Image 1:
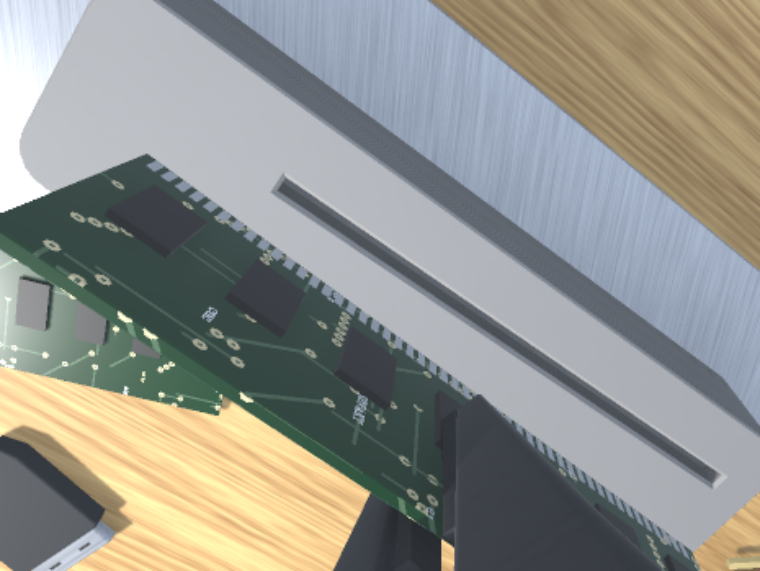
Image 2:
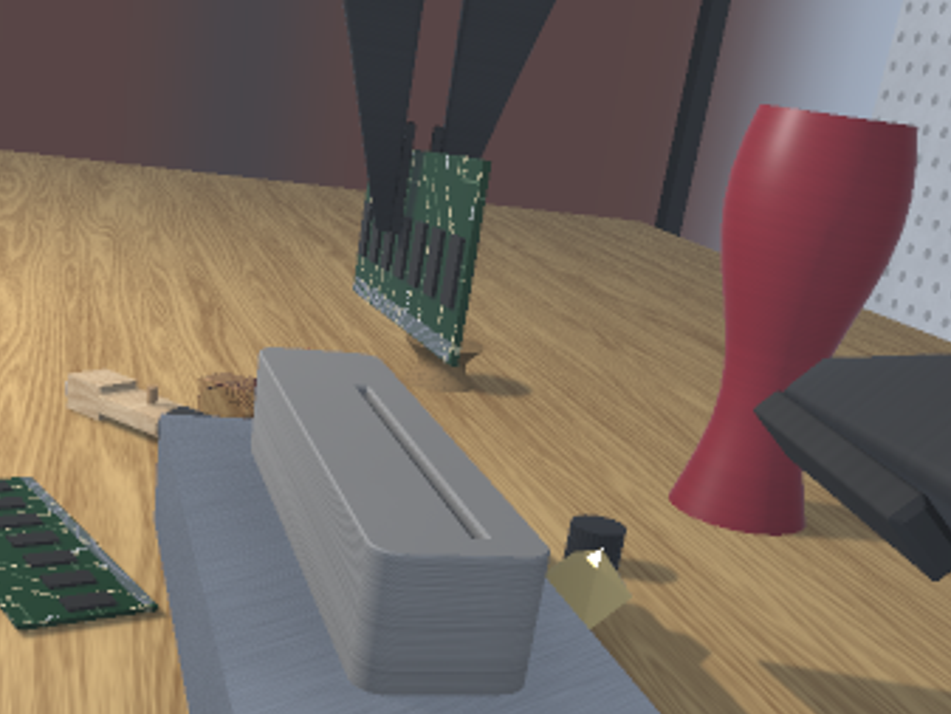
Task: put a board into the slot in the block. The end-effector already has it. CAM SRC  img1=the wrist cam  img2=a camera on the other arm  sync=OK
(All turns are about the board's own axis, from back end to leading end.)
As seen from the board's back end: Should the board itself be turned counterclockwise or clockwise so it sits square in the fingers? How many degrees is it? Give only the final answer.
clockwise, 10°
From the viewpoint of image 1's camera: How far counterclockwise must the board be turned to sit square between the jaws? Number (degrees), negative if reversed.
-10
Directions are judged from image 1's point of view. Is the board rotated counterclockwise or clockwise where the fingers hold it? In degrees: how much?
counterclockwise, 10°
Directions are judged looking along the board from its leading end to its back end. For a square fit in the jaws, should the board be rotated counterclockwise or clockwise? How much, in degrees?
counterclockwise, 10°
